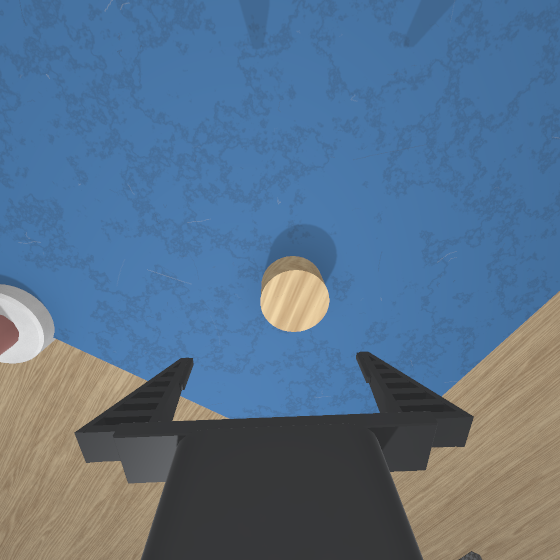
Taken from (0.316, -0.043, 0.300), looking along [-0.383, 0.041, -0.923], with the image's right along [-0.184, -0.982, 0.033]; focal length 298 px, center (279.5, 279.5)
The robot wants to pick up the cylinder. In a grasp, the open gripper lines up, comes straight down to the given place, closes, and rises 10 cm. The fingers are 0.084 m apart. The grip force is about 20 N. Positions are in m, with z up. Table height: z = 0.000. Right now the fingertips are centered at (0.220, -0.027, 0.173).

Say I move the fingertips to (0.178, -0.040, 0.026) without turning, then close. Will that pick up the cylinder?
Yes

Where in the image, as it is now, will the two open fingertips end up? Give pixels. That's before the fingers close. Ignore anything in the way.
(252, 300) and (333, 298)

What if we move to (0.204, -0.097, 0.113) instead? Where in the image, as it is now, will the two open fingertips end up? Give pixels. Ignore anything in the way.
(315, 308) and (431, 304)

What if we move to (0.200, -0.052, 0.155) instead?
(251, 361) and (391, 356)

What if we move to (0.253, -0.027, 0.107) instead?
(202, 259) and (325, 256)

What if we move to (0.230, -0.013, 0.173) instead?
(161, 350) and (327, 344)

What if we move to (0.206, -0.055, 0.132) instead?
(256, 330) and (382, 326)

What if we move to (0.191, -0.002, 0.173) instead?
(165, 410) and (316, 404)

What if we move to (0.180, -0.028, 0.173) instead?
(217, 417) and (364, 411)

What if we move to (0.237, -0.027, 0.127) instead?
(203, 294) and (334, 290)
